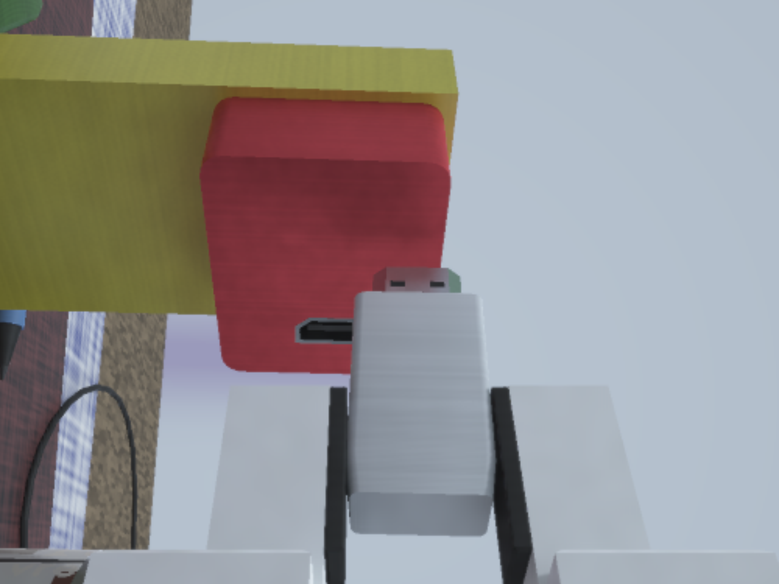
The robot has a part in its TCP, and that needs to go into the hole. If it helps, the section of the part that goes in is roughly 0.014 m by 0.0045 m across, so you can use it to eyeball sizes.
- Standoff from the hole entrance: 8.1 mm
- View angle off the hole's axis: 43°

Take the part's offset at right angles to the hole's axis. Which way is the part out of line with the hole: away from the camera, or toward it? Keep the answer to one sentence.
It is out of line toward the camera.

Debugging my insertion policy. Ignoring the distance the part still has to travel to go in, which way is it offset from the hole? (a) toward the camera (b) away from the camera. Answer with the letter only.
a
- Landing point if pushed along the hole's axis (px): (414, 245)
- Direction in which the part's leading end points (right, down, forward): [0.03, -0.75, 0.66]
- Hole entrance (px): (338, 331)
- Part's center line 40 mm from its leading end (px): (419, 479)

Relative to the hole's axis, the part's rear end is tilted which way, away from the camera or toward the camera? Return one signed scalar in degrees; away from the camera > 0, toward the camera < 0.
1

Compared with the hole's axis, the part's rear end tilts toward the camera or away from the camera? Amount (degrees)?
Away, 1°

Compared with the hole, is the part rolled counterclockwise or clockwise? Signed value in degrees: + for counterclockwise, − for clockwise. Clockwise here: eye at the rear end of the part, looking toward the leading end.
2
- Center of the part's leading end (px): (416, 277)

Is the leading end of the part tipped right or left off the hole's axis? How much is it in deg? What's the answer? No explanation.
Right, 2°

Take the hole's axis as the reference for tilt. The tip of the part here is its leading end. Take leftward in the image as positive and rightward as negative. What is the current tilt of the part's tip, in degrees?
-2°
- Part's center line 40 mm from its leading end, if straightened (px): (429, 475)
